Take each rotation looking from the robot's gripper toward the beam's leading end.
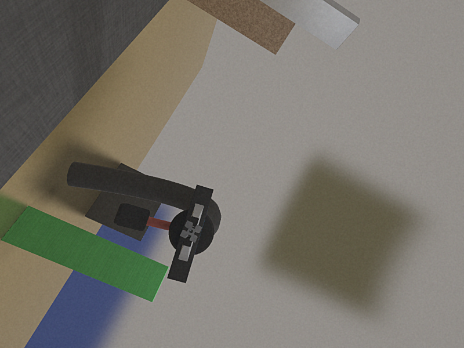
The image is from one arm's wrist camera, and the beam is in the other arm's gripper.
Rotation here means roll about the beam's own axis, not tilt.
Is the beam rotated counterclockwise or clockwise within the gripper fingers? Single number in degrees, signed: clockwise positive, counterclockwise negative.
-8.7
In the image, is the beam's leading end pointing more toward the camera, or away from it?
Toward
